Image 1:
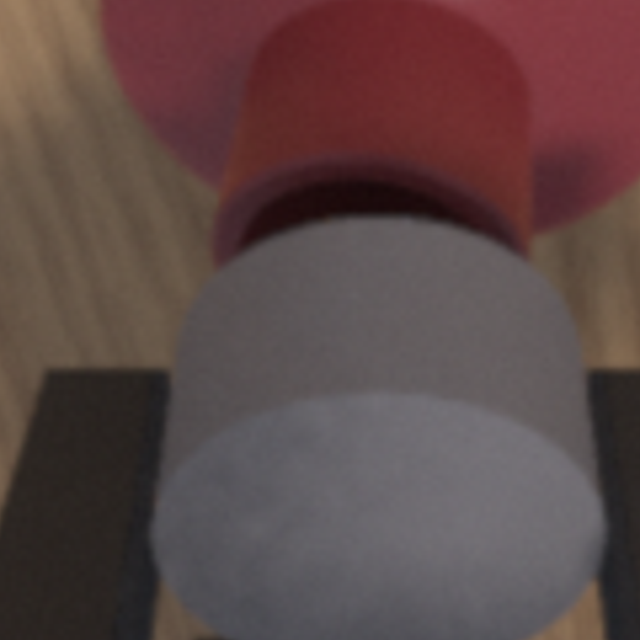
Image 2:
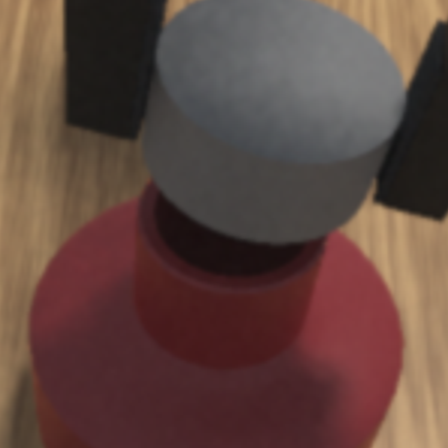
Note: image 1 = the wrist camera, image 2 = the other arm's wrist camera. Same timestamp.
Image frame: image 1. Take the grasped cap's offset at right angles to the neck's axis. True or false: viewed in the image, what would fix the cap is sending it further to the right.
False

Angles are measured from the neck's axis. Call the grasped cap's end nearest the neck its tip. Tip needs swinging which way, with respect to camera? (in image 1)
Toward the camera.

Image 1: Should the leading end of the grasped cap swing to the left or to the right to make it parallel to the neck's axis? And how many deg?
Right, 6°

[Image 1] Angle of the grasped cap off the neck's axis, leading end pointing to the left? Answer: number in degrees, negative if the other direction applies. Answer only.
6

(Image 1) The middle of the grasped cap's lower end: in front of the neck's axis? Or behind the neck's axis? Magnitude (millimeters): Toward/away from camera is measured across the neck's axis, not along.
In front, 2.6 mm
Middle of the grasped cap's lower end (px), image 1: (378, 358)
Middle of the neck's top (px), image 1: (368, 271)
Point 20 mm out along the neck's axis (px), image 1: (339, 516)
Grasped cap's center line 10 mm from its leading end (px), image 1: (378, 487)
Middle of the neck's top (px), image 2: (233, 214)
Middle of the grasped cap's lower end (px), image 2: (256, 155)
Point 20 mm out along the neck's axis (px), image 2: (250, 102)
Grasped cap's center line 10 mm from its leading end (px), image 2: (274, 96)
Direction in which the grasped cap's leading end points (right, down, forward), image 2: [-0.14, 0.51, 0.85]
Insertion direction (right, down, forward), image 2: [-0.04, 0.50, 0.86]
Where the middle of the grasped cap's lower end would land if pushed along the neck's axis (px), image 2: (248, 204)
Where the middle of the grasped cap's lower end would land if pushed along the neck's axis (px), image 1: (389, 254)

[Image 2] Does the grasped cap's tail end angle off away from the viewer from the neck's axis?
Yes
